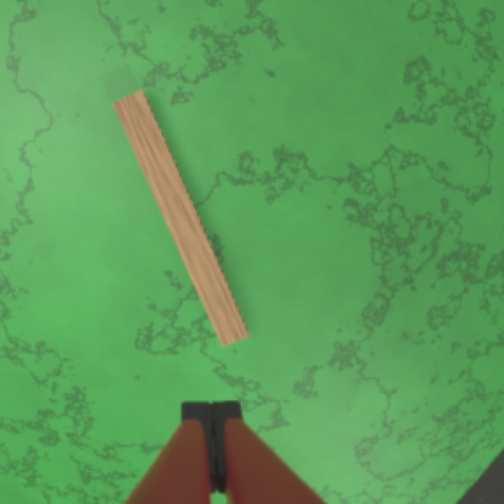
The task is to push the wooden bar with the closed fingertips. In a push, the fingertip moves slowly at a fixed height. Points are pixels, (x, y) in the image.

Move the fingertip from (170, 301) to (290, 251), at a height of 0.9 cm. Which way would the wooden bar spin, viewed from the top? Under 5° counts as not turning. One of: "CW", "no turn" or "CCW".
CCW
